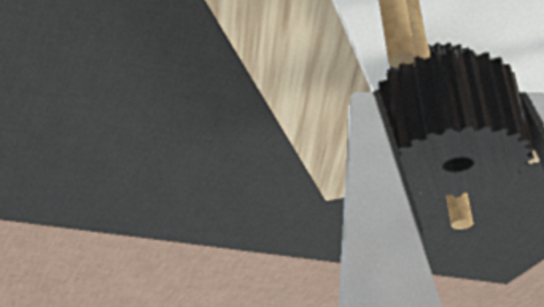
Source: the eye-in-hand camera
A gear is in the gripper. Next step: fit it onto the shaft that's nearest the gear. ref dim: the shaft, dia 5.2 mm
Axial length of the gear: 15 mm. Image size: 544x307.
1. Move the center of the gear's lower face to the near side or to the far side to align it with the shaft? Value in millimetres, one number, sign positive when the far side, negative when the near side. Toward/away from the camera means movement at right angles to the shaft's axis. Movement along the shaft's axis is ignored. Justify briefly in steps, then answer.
Leading end at [443, 89], shaft at [401, 60]
Gap along the axis ≈ 9.4 mm
Pushed straight on, it lands at [435, 46]
Its miss has a component of 7.0 px to the near side
Scale that way ≈ 3.04 px/mm
Offset = 7.0 / 3.04 = 2.3 mm
Answer: +2.3
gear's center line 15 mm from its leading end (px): [457, 162]
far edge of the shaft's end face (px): [403, 67]
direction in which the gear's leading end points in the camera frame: [0.00, -0.83, 0.56]
